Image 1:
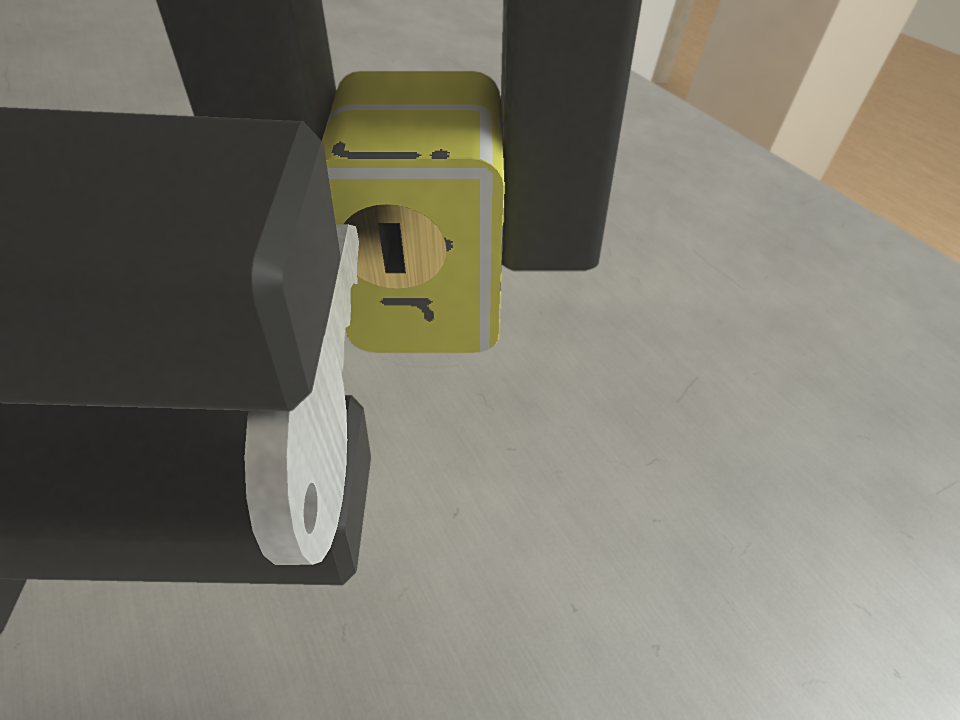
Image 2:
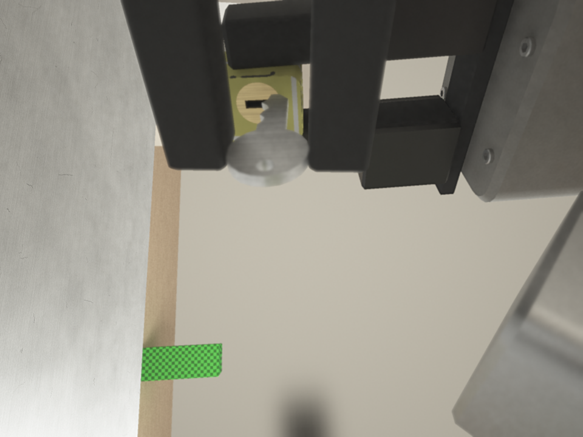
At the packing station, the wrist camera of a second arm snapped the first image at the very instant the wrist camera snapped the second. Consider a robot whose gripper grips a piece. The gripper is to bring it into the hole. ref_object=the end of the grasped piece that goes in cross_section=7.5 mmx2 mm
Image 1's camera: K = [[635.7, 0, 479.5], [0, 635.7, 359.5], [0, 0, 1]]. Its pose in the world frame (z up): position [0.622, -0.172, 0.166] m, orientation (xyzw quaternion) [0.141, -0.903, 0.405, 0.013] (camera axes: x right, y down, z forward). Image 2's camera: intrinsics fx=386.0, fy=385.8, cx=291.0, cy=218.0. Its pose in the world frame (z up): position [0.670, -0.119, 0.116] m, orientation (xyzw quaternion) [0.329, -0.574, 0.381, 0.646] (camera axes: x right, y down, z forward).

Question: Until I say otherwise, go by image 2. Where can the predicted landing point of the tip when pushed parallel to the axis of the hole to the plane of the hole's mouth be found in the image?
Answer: (276, 90)

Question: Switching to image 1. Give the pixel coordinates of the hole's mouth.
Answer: (392, 248)

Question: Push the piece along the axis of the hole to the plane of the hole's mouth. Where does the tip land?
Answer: (353, 211)

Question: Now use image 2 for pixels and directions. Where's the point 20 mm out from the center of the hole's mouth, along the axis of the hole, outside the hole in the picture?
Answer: (251, 141)

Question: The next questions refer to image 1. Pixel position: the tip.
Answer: (348, 234)

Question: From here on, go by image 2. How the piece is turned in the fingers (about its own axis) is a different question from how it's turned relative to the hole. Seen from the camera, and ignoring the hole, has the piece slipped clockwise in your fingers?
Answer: No

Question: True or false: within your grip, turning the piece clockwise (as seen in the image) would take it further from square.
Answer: False

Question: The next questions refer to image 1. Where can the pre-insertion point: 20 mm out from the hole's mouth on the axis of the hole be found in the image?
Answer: (375, 373)

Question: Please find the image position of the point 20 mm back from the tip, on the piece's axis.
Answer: (320, 371)

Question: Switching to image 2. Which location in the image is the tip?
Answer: (275, 97)

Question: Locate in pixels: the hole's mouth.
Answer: (258, 103)

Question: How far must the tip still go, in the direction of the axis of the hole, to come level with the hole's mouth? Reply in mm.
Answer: 4.2 mm

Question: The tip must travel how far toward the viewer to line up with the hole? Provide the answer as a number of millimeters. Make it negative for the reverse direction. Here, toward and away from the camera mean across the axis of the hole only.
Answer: -5.3

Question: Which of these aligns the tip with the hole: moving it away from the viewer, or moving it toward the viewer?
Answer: Away
